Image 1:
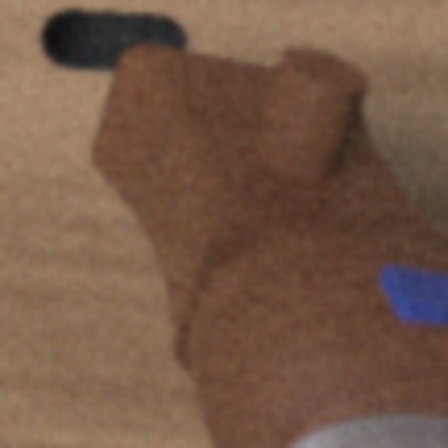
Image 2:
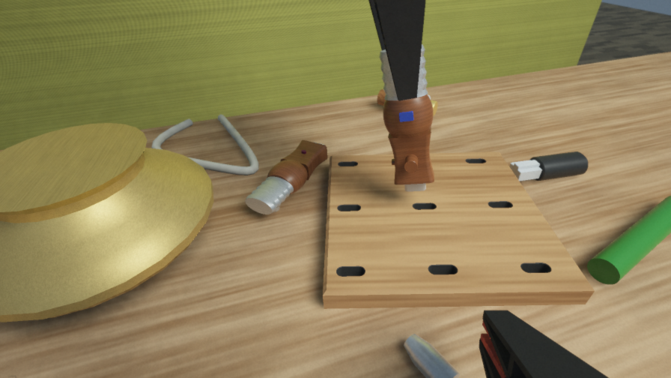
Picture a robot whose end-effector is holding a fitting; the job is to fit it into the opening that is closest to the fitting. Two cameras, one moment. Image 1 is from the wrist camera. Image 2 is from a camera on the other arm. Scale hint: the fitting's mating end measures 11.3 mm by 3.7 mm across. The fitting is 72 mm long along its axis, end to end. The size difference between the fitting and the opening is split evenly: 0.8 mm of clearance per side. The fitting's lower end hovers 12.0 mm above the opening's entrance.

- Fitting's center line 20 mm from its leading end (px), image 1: (275, 217)
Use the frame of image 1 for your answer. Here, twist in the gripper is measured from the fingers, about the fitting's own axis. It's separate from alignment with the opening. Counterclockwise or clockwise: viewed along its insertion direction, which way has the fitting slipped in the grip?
It has slipped clockwise in the grip.
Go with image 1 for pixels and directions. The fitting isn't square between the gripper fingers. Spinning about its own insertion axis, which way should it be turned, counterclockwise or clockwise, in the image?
counterclockwise
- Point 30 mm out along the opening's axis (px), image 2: (431, 161)
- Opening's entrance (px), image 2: (424, 206)
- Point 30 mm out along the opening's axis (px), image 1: (145, 161)
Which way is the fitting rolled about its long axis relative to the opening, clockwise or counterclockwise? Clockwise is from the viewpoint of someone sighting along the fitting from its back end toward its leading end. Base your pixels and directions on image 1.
Clockwise
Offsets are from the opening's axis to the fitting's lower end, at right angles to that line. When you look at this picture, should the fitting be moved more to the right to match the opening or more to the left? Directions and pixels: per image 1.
left
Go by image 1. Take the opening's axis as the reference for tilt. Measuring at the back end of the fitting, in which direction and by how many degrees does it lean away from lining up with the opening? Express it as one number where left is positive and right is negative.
-6°
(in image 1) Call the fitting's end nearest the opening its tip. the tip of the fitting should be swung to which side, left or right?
right
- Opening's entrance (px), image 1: (114, 42)
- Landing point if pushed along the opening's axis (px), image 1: (185, 45)
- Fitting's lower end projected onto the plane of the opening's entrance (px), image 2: (413, 206)
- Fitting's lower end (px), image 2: (415, 189)
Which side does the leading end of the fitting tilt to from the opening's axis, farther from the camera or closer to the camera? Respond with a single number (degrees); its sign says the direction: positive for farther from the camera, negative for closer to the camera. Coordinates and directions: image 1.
-12
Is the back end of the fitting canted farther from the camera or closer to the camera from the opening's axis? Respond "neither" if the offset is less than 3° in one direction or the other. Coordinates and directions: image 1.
Farther
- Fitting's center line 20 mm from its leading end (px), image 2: (411, 155)
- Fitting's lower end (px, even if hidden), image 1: (201, 88)
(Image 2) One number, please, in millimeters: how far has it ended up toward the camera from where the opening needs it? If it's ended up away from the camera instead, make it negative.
+2 mm
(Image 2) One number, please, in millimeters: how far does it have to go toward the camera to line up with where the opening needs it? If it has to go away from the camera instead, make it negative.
-2 mm
